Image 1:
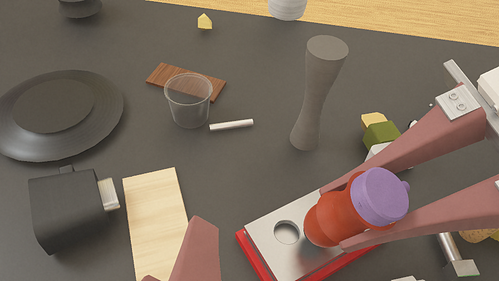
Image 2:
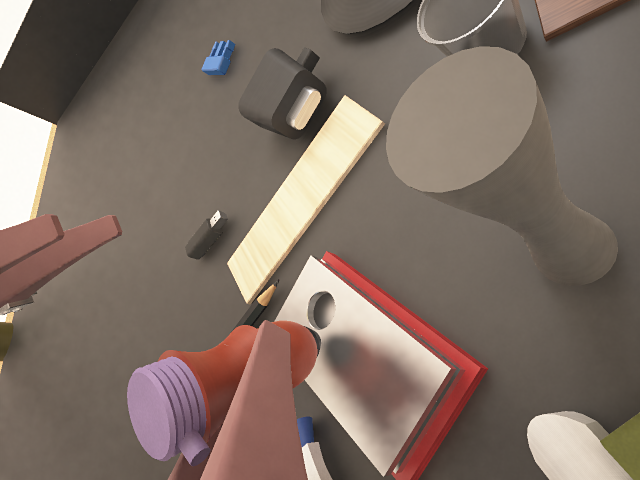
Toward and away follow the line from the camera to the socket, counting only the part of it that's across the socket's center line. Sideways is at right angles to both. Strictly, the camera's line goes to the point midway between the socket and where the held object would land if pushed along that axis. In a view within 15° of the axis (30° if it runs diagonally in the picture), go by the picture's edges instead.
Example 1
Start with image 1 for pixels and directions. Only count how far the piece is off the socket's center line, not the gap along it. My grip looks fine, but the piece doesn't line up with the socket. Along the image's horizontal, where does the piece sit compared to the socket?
To the right of it.

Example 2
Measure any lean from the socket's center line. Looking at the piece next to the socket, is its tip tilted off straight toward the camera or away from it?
Its tip is tilted off away from the camera.

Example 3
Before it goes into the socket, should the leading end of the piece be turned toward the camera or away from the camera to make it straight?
toward

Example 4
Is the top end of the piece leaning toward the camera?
Yes

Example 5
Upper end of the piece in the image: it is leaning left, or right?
right

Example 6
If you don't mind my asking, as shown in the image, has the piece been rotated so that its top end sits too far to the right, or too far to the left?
Its top end sits 22° too far to the right.

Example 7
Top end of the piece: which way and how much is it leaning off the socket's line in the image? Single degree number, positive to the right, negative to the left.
22°
